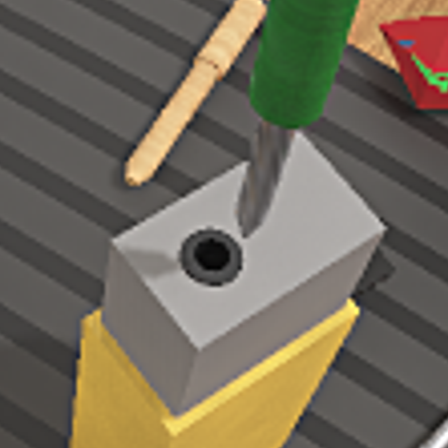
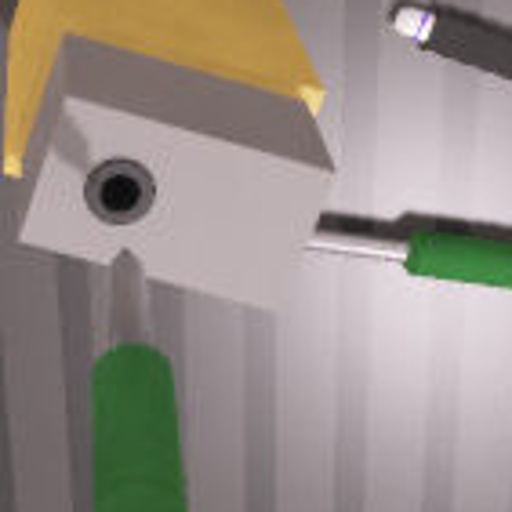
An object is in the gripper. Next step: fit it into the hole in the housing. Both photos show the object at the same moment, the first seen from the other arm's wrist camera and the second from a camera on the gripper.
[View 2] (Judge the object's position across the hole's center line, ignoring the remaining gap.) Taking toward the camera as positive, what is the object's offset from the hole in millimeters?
-4 mm
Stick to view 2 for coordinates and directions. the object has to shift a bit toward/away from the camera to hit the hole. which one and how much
toward, 4 mm
